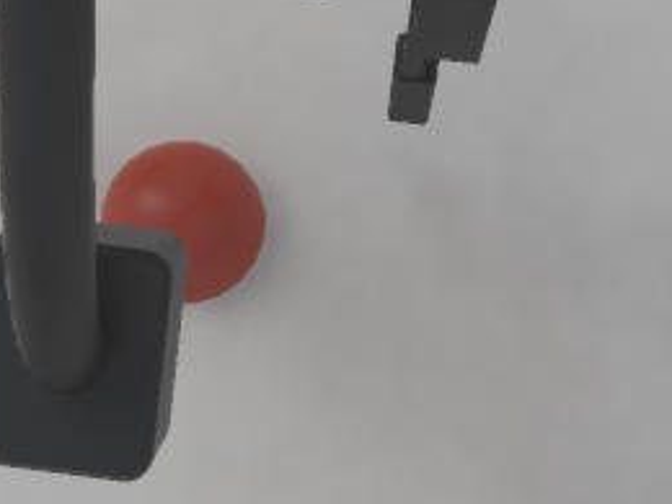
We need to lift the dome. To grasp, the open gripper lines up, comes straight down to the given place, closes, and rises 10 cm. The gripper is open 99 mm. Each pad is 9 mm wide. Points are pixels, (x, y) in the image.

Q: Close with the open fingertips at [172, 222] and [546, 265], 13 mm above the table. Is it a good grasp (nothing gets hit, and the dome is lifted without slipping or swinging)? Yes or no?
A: No
